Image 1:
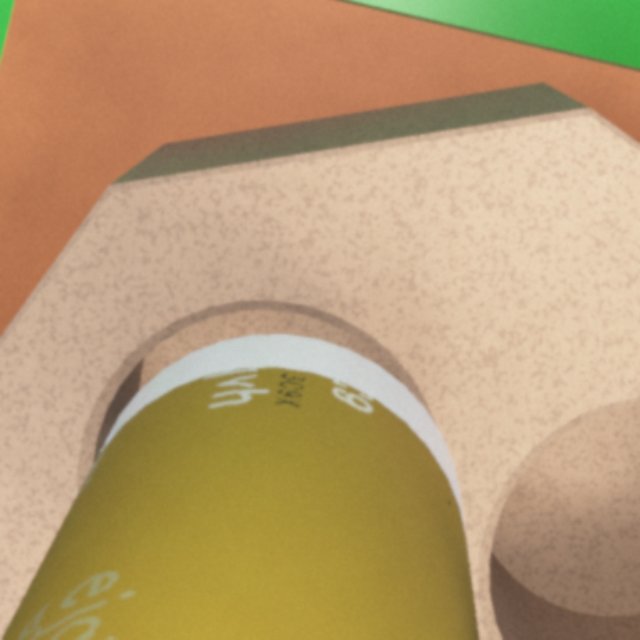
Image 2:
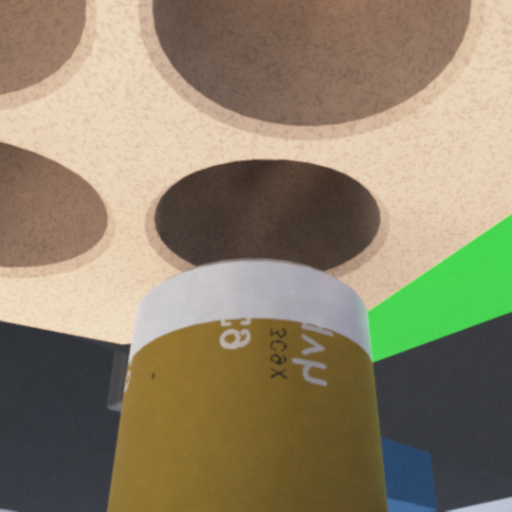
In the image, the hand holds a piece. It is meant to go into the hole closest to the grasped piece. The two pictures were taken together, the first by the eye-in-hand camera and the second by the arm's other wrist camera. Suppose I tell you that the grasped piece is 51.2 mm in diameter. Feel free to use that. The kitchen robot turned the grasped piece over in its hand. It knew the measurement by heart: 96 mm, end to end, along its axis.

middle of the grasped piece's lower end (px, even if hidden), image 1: (277, 509)
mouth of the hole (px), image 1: (261, 484)
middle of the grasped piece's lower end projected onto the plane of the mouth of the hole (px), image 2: (254, 243)
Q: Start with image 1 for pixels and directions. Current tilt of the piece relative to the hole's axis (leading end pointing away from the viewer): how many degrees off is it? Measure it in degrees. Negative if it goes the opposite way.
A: -4
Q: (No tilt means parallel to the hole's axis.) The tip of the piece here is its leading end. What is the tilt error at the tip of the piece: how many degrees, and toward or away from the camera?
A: 4° toward the camera
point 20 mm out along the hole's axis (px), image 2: (268, 311)
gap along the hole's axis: 19 mm
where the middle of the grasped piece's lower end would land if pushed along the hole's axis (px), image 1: (286, 458)
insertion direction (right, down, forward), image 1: [0.01, -0.01, 1.00]
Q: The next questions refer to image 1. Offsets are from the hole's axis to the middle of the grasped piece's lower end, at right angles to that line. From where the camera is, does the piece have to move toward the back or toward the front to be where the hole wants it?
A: back
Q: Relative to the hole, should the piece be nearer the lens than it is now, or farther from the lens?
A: Farther
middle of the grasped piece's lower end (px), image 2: (252, 317)
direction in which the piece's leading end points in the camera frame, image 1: [0.02, -0.07, 1.00]
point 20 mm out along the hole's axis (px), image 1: (248, 542)
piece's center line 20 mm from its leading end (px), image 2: (251, 404)
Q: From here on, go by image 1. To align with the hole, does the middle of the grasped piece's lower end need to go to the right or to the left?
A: left
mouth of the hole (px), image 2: (268, 233)
